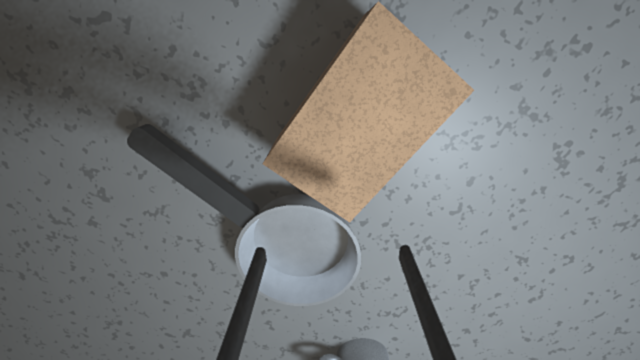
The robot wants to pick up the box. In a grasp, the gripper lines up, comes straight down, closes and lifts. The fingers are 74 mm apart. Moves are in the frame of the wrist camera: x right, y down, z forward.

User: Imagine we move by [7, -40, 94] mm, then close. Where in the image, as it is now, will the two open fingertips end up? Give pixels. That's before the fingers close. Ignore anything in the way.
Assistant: [294, 182] and [377, 180]

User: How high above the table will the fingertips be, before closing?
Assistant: 29 mm

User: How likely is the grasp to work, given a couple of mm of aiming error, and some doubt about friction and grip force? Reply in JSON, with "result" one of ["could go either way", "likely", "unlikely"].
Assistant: {"result": "unlikely"}
